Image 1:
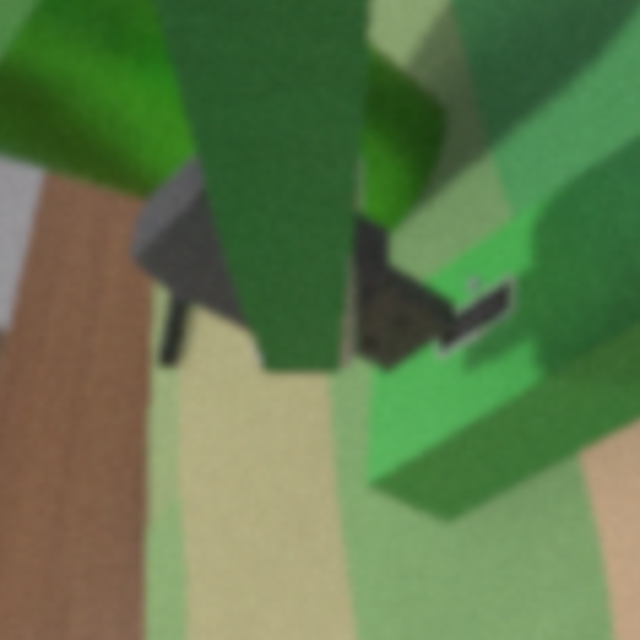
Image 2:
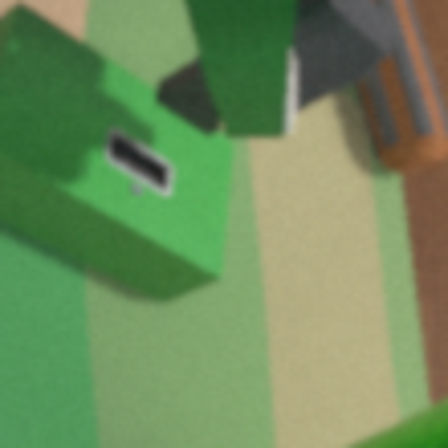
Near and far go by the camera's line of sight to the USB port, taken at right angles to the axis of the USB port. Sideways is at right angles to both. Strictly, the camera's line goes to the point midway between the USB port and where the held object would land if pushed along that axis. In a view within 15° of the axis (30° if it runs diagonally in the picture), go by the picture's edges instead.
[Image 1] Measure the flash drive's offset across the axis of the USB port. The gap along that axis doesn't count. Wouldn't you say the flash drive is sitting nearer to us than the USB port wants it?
Yes

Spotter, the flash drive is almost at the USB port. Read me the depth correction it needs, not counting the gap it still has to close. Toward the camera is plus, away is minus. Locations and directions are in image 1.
-4.8 mm

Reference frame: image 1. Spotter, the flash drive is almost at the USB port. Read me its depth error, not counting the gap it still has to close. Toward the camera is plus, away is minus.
+4.8 mm

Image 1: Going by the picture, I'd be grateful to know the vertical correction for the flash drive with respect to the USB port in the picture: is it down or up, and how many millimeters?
Up, 5.5 mm
